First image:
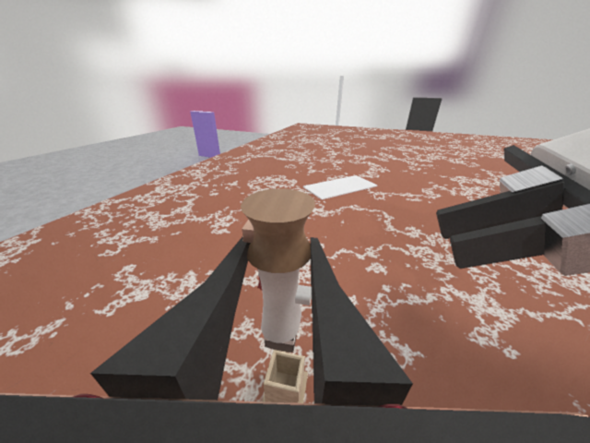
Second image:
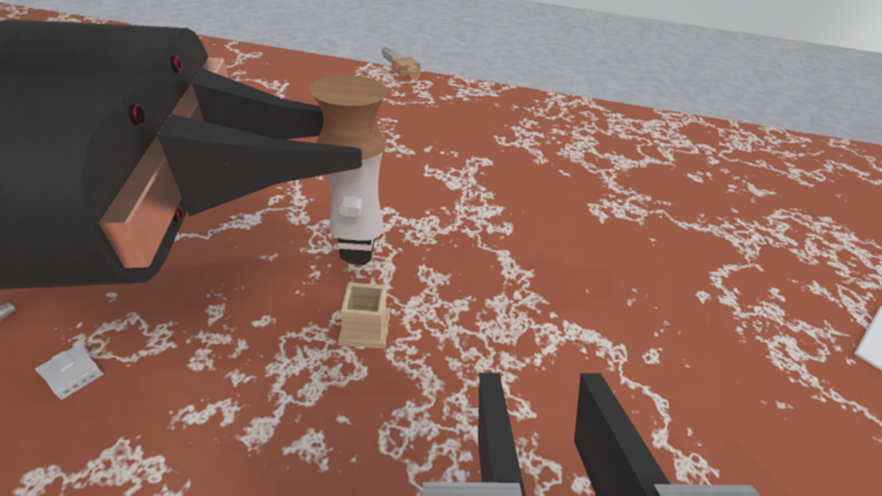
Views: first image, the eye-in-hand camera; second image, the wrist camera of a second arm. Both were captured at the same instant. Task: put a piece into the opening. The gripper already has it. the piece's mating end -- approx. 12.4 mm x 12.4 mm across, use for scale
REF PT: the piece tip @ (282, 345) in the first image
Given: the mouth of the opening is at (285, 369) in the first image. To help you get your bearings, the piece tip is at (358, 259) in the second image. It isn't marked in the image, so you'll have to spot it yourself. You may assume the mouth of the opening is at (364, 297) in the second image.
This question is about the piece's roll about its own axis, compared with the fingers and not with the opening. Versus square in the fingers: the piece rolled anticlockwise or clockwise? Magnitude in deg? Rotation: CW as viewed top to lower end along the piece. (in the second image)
Clockwise, 9.0 deg

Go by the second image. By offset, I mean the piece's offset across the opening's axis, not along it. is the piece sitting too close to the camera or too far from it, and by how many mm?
too far from the camera, 1 mm

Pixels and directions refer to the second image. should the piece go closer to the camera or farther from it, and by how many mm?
closer to the camera, 1 mm
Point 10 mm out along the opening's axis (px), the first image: (284, 358)
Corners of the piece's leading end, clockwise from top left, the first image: (277, 338), (290, 340), (287, 352), (274, 350)
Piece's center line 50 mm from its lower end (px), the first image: (280, 259)
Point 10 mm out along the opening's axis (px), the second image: (363, 282)
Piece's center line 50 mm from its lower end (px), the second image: (352, 153)
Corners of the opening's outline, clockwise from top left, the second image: (351, 285), (381, 287), (377, 310), (346, 308)
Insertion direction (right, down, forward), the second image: [-0.09, 0.73, 0.68]
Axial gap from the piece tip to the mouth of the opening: 23 mm
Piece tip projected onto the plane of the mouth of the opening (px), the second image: (360, 296)
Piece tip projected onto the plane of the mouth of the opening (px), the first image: (283, 372)
